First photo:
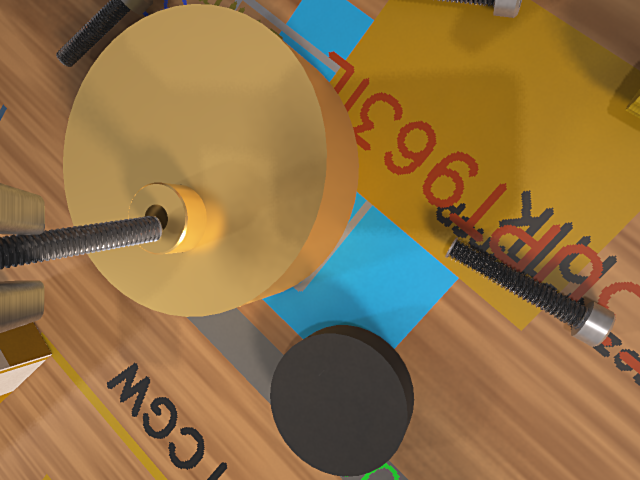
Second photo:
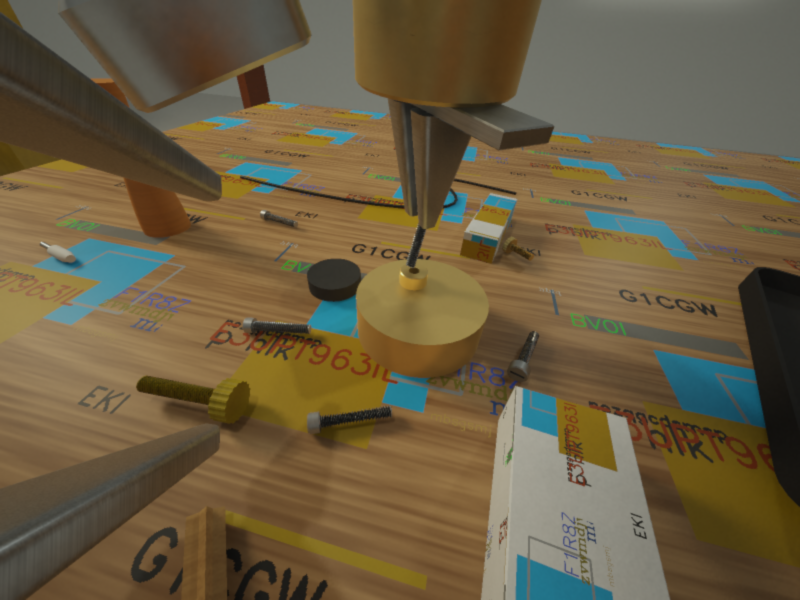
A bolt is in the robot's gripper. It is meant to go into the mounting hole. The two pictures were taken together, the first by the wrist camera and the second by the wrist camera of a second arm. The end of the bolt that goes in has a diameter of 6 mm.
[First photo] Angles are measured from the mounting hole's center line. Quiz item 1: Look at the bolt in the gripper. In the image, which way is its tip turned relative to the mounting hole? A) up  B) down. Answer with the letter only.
A

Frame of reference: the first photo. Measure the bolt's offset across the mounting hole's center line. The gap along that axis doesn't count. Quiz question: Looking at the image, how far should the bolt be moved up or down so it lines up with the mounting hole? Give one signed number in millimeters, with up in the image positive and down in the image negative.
+2.2 mm

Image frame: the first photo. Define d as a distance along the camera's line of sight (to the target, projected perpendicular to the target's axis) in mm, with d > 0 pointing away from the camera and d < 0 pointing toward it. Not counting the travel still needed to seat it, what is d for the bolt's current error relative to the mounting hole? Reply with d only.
-1.7

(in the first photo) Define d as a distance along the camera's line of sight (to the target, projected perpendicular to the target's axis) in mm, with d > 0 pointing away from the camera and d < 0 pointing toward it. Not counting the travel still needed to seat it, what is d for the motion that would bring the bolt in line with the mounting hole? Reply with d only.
1.7

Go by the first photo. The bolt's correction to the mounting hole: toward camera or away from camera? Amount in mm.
Away from camera, 1.7 mm.

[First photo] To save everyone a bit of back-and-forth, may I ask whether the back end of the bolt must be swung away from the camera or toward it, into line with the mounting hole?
Toward

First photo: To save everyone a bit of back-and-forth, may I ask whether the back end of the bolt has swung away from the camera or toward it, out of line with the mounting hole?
Away
